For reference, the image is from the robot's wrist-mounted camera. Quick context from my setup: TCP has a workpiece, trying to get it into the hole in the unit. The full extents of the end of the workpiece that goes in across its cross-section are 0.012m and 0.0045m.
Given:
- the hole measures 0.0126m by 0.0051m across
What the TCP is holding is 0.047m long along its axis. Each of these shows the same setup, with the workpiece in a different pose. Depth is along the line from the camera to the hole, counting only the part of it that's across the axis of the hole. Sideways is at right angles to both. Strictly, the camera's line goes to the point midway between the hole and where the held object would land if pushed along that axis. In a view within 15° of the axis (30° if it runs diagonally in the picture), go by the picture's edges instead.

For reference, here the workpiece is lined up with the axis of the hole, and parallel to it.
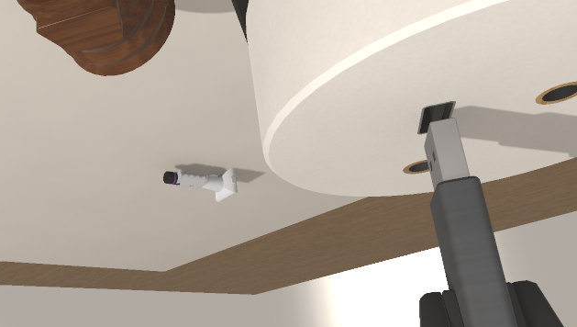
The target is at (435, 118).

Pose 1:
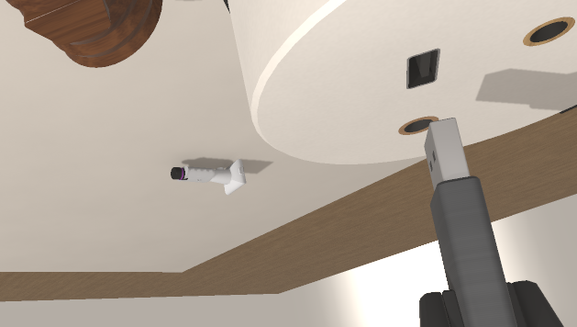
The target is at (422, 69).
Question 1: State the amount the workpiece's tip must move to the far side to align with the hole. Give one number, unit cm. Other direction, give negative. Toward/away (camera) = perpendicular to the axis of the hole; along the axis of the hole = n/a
-0.5

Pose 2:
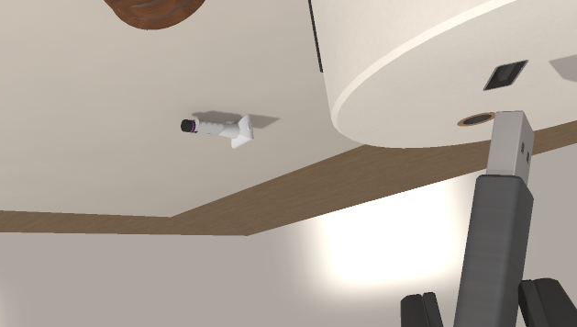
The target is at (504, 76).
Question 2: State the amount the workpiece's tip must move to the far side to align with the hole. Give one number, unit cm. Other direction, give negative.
1.1

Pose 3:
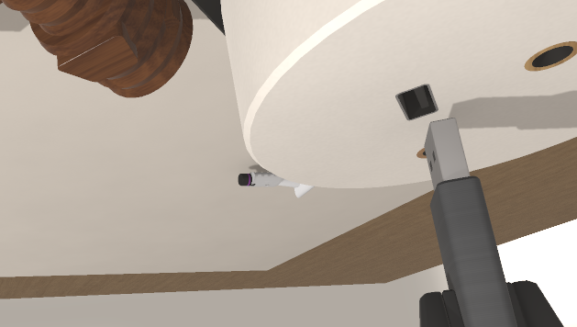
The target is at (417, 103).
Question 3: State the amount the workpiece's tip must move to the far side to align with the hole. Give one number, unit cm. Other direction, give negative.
-0.8
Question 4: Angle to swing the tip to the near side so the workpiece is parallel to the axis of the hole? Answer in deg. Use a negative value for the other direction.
0

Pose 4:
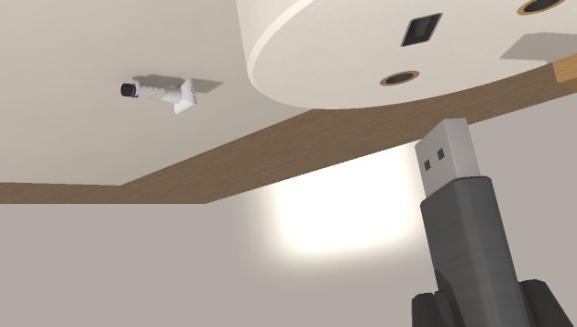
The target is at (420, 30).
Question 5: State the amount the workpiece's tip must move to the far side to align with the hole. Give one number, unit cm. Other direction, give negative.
-0.1
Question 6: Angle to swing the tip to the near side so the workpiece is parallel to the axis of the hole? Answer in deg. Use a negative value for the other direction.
10

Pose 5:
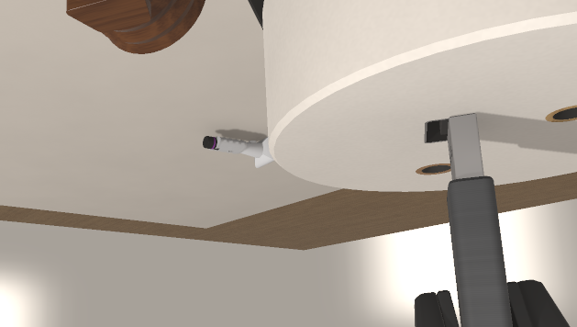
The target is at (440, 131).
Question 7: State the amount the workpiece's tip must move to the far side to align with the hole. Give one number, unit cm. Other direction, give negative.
0.2
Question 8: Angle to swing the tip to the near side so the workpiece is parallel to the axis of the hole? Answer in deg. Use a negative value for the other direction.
0

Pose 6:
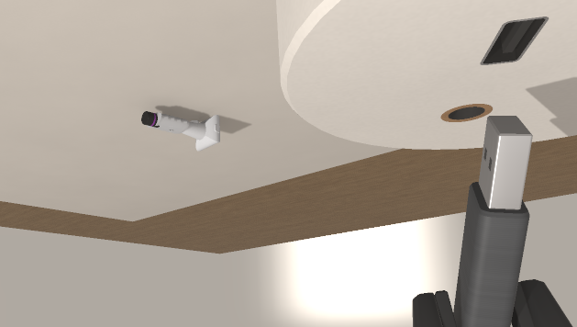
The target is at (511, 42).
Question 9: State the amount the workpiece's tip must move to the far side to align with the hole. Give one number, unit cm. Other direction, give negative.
-0.6
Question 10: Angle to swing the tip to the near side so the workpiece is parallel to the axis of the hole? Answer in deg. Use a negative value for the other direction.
-32
